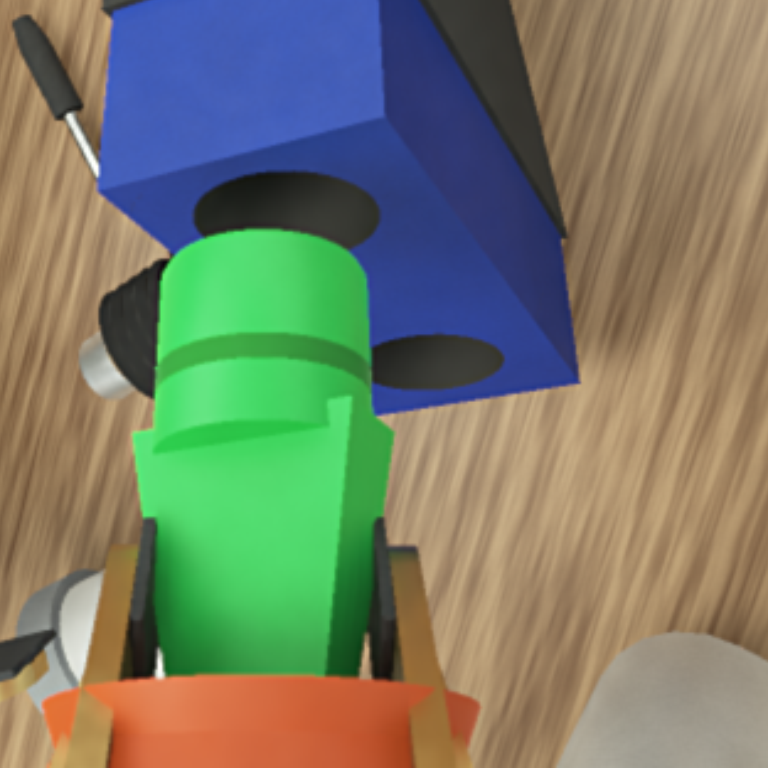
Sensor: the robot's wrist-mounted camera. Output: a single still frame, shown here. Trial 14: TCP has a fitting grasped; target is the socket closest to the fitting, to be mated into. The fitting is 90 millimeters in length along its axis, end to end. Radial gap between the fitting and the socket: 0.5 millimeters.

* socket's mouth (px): (286, 219)
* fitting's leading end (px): (264, 276)
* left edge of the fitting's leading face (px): (167, 275)
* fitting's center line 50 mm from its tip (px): (261, 699)
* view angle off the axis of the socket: 61 deg
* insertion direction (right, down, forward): [0.00, -0.86, 0.51]
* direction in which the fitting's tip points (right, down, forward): [0.00, -0.86, 0.51]
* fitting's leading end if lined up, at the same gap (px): (286, 320)
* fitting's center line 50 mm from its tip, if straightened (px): (261, 699)
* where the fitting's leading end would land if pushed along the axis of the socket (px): (265, 170)
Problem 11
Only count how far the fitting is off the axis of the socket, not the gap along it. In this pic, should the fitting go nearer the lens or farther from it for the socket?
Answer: Farther
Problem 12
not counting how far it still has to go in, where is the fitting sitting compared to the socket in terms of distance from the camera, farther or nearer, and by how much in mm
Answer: nearer, 13.6 mm
